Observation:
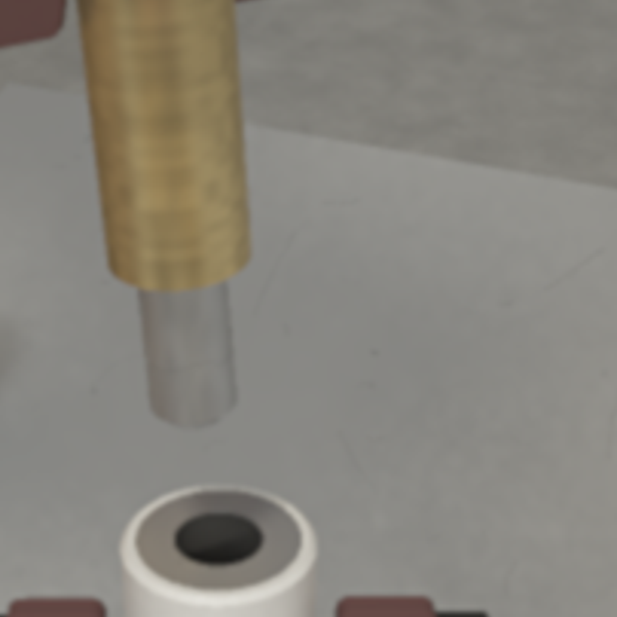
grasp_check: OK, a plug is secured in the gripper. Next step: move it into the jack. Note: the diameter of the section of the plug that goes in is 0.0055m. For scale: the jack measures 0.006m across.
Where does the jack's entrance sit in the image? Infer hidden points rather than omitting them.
(218, 539)

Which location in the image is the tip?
(194, 412)

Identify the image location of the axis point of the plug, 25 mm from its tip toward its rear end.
(158, 27)

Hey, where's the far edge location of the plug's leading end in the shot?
(194, 396)

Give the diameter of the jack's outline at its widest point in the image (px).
90 px

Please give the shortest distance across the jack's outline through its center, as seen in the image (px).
54 px

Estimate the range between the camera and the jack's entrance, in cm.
13.1 cm

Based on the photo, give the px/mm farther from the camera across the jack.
9.1

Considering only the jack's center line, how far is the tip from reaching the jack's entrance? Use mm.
10.3 mm

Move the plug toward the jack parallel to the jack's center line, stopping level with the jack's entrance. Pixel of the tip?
(197, 542)

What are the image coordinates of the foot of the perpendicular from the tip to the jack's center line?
(216, 409)

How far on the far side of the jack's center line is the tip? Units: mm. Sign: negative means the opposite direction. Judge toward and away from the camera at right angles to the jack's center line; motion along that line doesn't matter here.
-0.3

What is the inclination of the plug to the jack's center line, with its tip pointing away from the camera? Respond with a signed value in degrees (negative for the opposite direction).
-1

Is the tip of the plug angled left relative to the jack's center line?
no

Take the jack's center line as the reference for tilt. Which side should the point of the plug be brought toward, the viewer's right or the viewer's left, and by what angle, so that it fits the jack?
The viewer's left, 3°

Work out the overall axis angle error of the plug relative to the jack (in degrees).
4 degrees
